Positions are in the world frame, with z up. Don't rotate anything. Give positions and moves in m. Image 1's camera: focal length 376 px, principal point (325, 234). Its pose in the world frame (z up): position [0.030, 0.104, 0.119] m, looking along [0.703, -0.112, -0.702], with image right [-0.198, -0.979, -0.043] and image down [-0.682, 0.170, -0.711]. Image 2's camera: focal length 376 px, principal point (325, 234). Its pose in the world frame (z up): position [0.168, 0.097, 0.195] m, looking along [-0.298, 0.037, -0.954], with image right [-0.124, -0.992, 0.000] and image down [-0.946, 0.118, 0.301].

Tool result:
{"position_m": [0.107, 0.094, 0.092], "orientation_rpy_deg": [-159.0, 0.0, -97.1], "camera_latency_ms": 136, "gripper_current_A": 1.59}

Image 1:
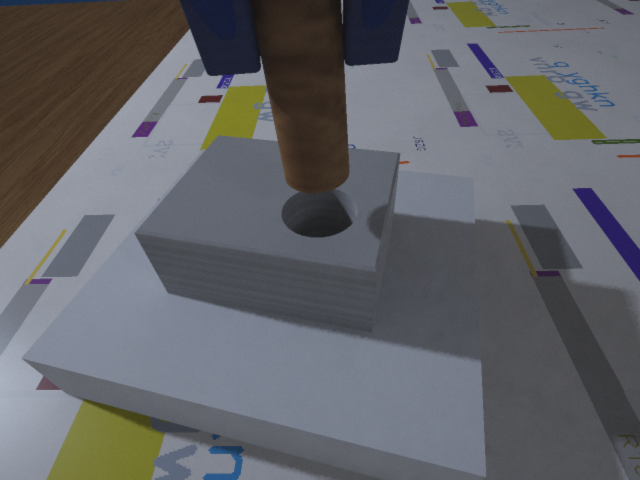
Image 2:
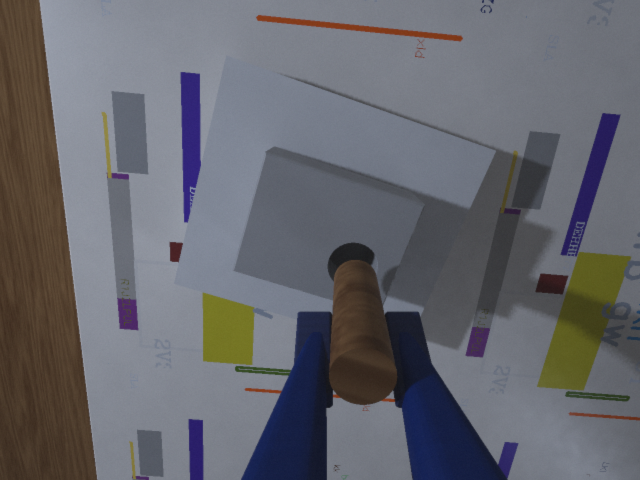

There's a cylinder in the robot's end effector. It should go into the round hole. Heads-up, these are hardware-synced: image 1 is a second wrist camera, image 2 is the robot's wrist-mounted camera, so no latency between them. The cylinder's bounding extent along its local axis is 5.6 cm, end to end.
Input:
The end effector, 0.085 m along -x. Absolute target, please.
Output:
[0.022, 0.094, 0.092]

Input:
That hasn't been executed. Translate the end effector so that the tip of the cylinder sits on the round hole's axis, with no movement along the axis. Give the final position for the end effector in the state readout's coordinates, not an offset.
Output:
[0.107, 0.094, 0.092]
